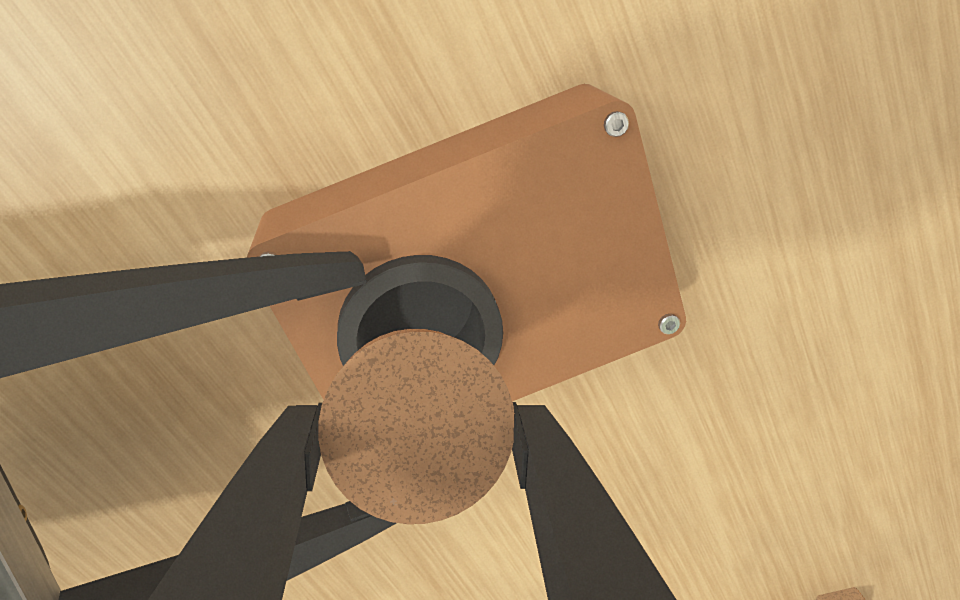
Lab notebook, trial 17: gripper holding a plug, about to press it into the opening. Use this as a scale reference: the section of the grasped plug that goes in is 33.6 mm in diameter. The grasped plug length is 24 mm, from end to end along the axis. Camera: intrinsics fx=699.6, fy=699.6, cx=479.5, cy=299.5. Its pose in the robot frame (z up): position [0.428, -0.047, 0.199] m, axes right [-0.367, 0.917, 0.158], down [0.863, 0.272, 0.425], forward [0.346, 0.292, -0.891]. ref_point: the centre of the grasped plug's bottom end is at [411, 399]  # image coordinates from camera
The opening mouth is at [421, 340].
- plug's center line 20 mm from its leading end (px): [417, 423]
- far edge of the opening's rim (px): [429, 393]
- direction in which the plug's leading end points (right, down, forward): [-0.15, -0.09, 0.98]

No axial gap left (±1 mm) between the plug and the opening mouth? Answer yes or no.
no
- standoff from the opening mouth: 37.9 mm
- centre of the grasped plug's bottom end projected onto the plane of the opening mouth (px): [401, 319]
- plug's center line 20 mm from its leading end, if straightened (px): [418, 457]

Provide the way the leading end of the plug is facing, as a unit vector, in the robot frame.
[0.32, 0.12, -0.94]

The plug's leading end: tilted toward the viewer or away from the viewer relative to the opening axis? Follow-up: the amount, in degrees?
away, 20°

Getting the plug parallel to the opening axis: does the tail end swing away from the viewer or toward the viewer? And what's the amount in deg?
away, 20°

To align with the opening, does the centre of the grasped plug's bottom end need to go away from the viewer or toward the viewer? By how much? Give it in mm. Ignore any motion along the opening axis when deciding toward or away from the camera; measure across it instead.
away, 7.0 mm

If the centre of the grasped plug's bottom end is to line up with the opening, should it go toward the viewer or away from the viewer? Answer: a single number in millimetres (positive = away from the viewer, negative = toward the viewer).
+7.0

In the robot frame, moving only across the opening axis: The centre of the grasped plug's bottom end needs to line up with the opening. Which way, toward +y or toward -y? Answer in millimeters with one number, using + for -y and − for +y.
-7.2

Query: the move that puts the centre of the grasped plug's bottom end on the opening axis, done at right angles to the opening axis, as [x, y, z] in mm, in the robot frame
[4.2, 7.2, 0.0]

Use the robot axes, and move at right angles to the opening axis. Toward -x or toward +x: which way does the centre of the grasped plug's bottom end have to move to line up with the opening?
+x
